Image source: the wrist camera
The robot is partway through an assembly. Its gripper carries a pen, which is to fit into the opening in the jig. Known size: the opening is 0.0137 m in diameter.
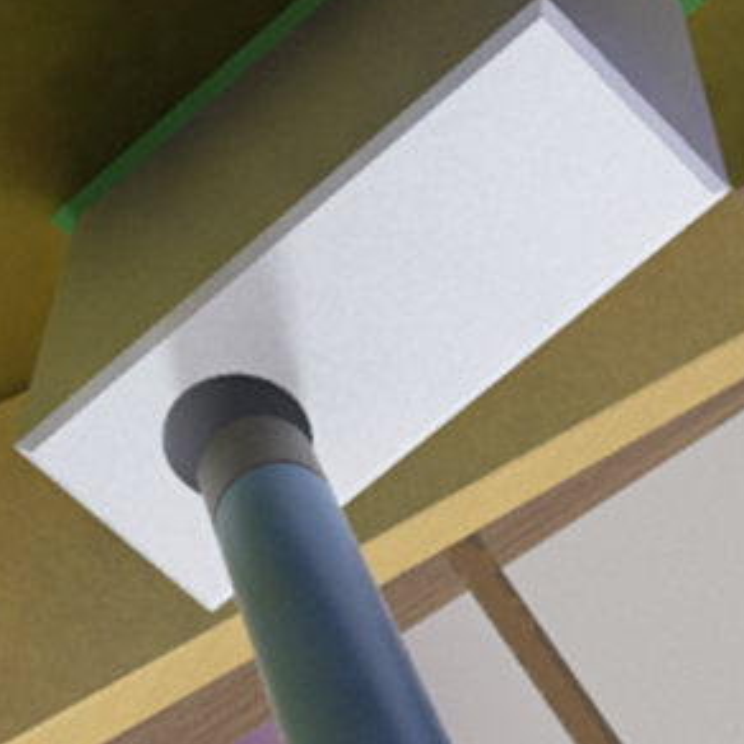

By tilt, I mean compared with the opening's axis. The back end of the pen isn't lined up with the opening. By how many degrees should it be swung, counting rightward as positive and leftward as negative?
-9°
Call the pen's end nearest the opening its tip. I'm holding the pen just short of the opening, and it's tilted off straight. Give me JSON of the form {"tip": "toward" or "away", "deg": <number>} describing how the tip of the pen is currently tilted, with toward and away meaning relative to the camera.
{"tip": "away", "deg": 13}
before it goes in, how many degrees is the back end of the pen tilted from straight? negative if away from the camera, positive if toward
+13°
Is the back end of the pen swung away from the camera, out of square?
No
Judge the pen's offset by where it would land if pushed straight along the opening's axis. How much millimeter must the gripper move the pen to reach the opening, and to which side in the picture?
2.0 mm to the left
